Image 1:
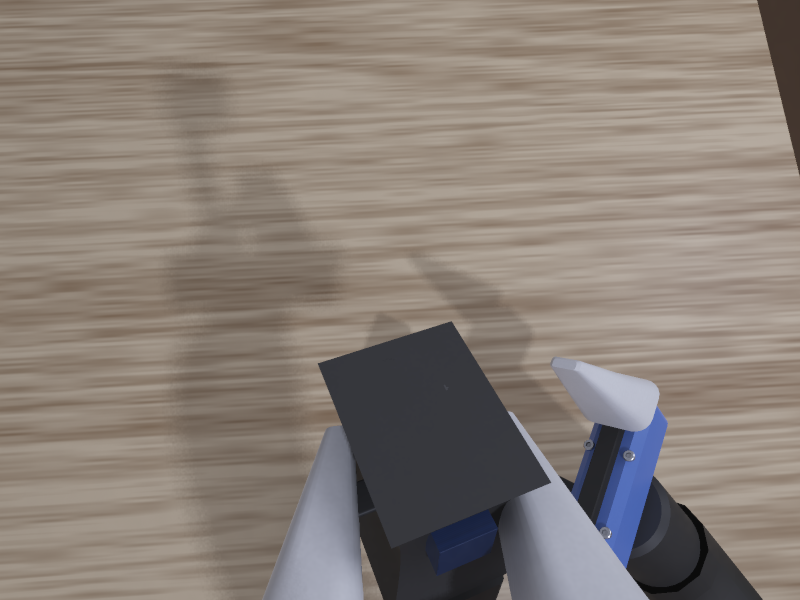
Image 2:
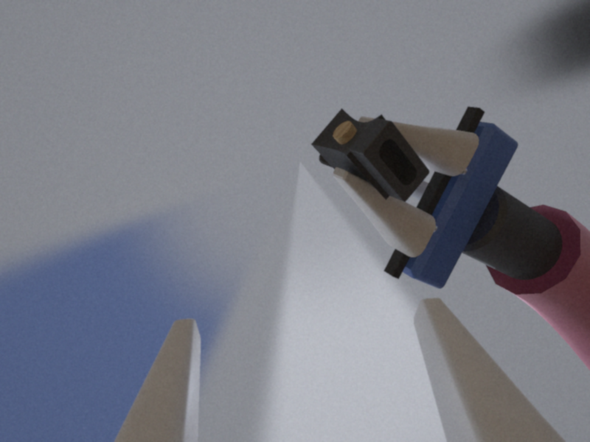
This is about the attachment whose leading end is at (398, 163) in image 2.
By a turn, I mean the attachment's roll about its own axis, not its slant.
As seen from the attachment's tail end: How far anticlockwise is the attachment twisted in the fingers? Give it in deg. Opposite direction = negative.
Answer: 17
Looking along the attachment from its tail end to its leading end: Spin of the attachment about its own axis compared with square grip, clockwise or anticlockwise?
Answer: anticlockwise
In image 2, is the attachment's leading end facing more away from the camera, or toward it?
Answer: toward
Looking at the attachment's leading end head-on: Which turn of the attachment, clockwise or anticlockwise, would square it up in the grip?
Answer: anticlockwise
